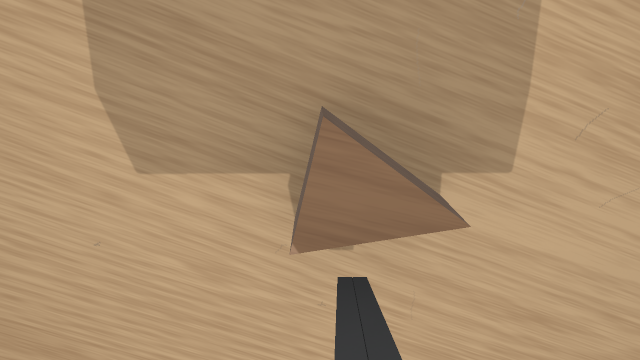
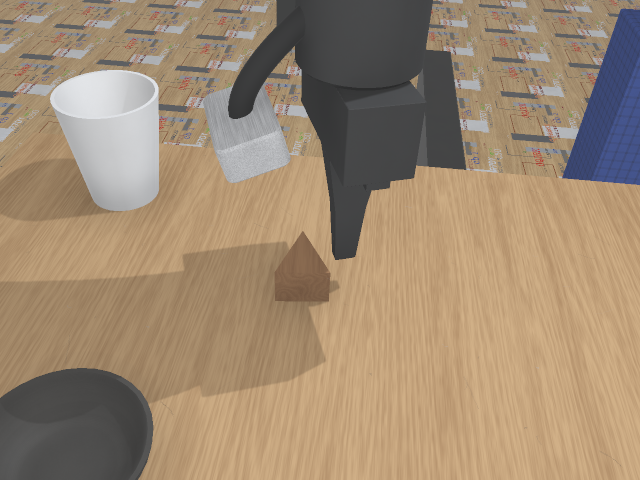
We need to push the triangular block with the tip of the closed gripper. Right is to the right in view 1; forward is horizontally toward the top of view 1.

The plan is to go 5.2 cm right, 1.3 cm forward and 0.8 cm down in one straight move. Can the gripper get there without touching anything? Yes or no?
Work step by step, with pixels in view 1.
Path of the gripper's tip: [351, 298] to [520, 245]
Height above the table: 2.7 cm to 2.0 cm
Nothing is in the way.
Answer: Yes
